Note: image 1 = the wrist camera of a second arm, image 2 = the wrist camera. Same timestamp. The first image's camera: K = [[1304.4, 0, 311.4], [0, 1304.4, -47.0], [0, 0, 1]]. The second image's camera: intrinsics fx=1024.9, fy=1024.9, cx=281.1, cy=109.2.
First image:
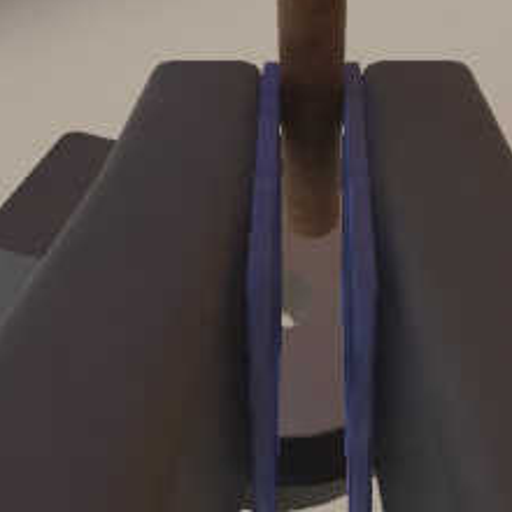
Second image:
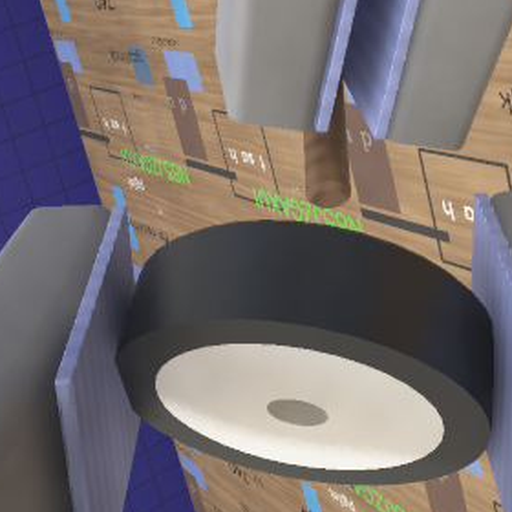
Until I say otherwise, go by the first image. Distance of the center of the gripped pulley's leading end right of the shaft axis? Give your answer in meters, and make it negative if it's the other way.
-0.0026
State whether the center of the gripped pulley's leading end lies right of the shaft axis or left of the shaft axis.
left
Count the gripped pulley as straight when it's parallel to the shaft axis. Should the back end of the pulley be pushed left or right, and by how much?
Right, 10°
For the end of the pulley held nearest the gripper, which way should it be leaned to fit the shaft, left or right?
right
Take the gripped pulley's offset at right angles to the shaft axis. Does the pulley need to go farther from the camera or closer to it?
Farther from the camera, by 1.1 mm.
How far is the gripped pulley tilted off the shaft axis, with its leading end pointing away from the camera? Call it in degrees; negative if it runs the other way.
-3
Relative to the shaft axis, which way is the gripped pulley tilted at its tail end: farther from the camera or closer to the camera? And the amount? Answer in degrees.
farther, 3°
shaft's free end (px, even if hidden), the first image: (311, 217)
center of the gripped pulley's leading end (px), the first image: (285, 298)
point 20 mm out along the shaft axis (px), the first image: (311, 308)
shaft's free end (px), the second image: (328, 199)
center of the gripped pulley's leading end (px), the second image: (313, 315)
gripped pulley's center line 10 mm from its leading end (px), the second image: (297, 410)
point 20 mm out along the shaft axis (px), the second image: (338, 368)
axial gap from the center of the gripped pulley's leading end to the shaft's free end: 0.0150 m
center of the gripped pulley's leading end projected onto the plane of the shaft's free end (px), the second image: (308, 191)
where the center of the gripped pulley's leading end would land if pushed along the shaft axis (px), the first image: (283, 228)
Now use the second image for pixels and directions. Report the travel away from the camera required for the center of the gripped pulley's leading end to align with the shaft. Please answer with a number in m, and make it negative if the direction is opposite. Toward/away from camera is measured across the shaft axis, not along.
0.0018
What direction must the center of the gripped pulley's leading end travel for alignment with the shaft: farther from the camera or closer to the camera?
farther
